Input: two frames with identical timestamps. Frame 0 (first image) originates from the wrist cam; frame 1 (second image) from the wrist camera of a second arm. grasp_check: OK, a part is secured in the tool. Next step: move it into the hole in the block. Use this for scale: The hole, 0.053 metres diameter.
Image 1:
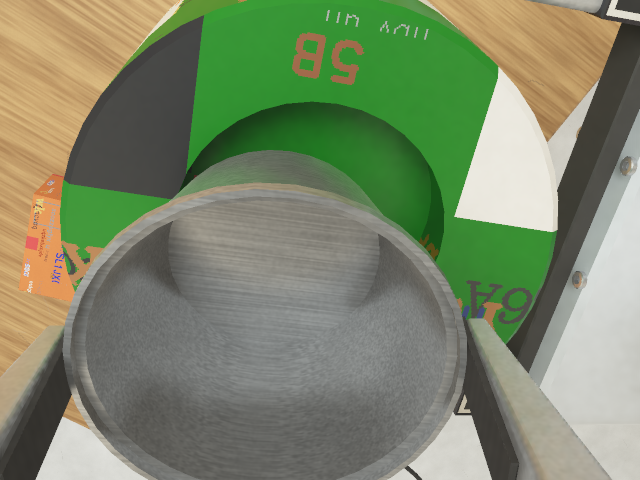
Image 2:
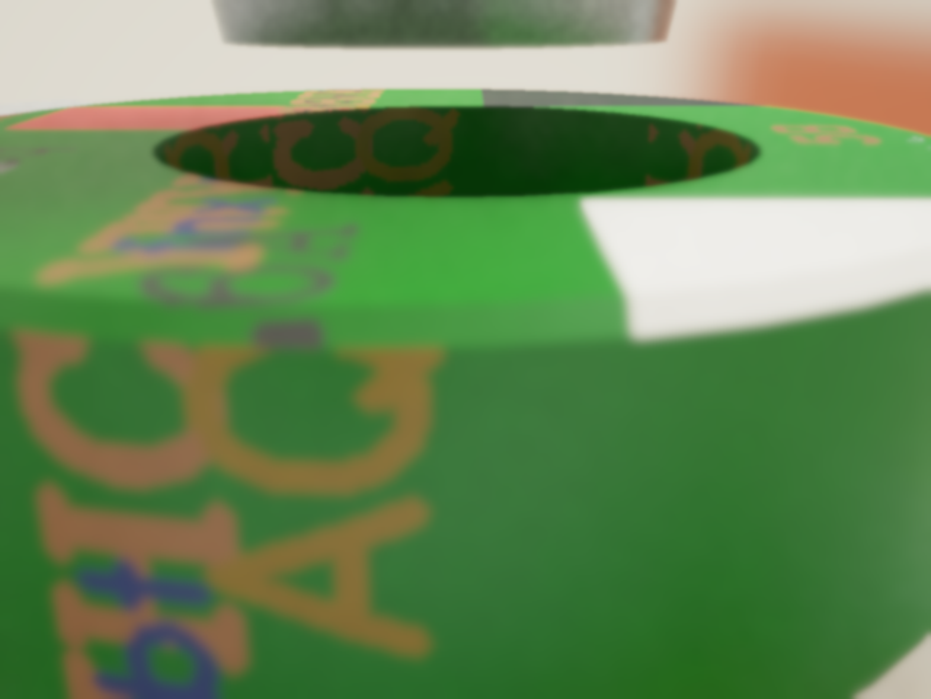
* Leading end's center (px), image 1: [274, 253]
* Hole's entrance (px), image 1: [310, 233]
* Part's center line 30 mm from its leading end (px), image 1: [268, 353]
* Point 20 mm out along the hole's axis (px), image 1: [314, 287]
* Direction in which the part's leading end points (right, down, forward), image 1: [-0.03, -0.48, 0.88]
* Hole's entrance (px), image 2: [457, 139]
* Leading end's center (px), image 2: [445, 40]
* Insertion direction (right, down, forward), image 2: [0.00, 0.94, 0.34]
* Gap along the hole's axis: 8.2 mm
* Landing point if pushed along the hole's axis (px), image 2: [446, 128]
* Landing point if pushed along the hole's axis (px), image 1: [274, 233]
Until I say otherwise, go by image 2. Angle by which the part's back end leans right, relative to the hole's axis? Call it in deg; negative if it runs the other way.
-0.2
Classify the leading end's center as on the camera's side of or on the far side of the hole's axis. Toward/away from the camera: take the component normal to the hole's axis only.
Far side
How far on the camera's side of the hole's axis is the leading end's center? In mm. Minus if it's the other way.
-6.9
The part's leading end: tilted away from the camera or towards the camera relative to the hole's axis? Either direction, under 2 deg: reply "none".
none
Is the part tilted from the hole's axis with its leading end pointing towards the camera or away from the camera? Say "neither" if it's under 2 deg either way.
neither
